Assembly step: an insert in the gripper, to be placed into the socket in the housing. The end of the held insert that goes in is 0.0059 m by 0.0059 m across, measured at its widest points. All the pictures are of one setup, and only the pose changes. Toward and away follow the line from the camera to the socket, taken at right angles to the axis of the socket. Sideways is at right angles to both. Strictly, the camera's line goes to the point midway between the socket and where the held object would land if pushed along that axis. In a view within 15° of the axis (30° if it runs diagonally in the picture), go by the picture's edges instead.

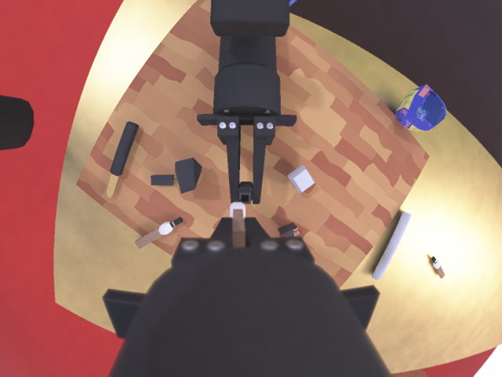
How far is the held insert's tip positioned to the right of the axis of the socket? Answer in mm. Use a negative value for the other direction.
-6.3

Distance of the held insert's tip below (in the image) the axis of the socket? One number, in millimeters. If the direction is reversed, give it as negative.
3.2
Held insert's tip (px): (237, 202)
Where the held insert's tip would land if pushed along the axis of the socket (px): (237, 202)

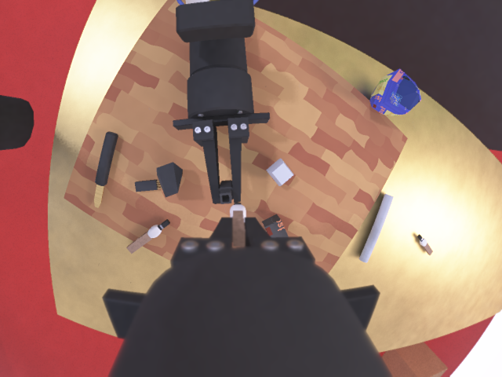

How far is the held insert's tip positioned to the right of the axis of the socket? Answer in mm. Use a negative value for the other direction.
10.0

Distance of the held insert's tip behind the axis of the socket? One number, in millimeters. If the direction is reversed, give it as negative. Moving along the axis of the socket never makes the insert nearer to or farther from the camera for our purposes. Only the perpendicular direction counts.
3.4
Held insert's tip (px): (237, 206)
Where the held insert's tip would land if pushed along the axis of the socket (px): (237, 202)

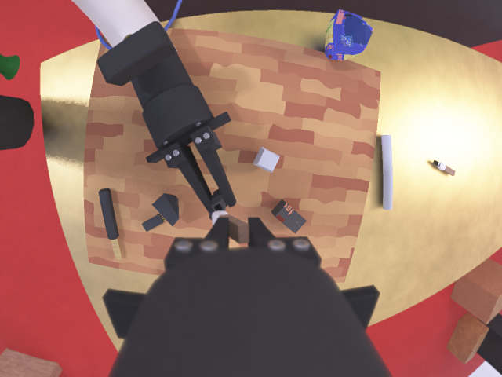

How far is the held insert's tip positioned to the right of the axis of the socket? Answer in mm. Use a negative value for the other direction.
-3.3

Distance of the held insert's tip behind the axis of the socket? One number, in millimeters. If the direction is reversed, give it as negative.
2.3
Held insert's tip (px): (212, 215)
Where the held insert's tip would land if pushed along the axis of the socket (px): (213, 209)

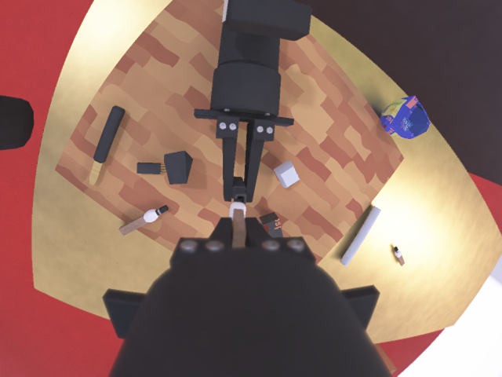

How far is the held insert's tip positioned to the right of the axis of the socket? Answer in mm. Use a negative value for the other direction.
-3.3

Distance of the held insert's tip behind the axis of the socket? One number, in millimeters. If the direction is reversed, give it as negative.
-1.5
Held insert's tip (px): (237, 202)
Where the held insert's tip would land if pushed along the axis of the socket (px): (236, 198)

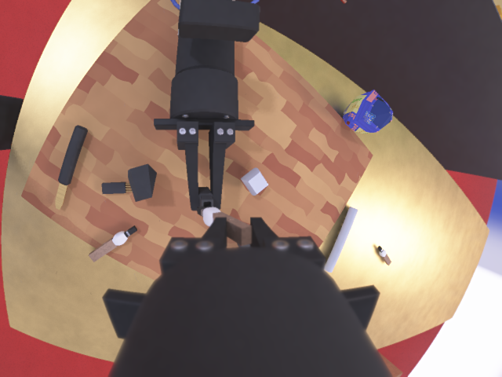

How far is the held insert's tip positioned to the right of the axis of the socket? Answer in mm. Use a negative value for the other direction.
-6.4

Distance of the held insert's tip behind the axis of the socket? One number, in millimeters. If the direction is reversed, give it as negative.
1.1
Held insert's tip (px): (200, 210)
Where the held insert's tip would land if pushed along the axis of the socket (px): (200, 209)

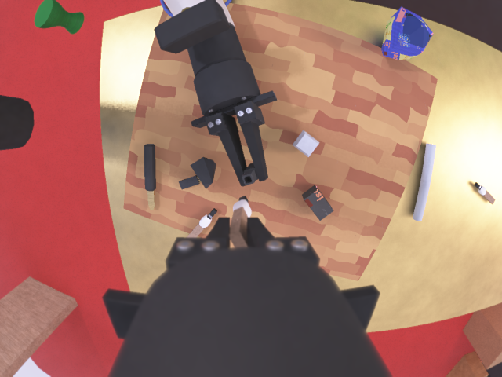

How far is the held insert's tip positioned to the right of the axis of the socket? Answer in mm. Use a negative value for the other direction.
5.7

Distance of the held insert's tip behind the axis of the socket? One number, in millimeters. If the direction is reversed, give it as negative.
5.7
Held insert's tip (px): (243, 199)
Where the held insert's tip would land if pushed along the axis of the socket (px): (250, 188)
